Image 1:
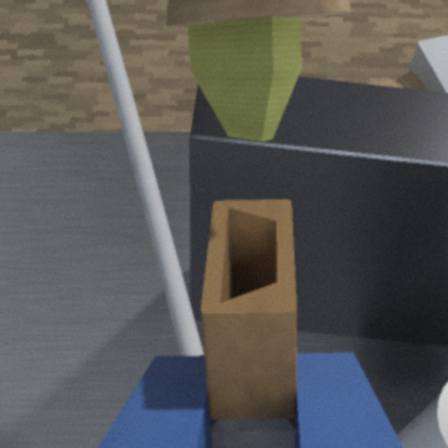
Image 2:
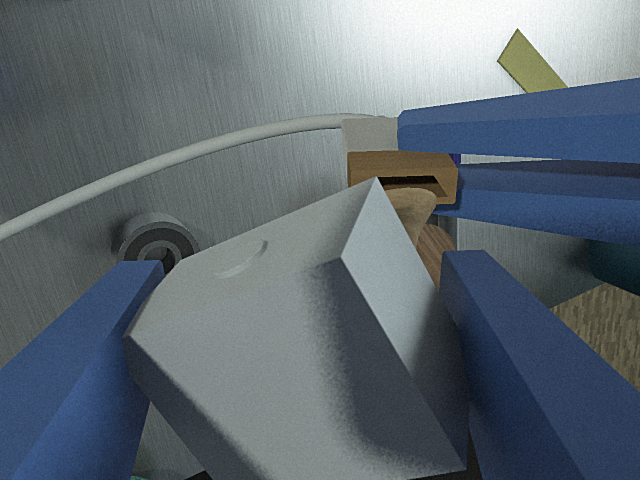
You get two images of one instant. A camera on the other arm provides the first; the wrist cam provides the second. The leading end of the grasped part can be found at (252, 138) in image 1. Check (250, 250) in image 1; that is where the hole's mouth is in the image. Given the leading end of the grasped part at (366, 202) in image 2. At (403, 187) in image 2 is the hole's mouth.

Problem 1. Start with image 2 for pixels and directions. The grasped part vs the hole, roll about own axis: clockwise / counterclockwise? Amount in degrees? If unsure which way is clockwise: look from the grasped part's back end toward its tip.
Counterclockwise, 28°
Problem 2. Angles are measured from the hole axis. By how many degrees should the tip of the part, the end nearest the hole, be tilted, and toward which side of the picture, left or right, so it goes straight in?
15° to the left
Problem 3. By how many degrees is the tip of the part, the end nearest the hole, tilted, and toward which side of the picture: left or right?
15° to the right
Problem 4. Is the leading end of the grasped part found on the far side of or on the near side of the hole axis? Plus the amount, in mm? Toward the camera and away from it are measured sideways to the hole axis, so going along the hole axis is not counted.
Near side, 2.9 mm
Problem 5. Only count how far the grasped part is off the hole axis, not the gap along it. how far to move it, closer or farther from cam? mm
farther, 2.9 mm
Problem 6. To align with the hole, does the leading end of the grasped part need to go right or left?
Right
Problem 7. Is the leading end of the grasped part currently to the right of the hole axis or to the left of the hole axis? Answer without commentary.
Left
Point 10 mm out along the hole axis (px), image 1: (247, 159)
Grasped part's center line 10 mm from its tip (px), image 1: (248, 38)
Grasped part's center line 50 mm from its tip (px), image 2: (302, 350)
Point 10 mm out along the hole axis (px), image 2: (410, 205)
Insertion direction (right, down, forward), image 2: [-0.02, -0.47, 0.88]
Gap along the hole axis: 8.6 mm
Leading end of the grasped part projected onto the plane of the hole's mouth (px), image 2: (363, 187)
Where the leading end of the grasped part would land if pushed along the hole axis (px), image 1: (255, 210)
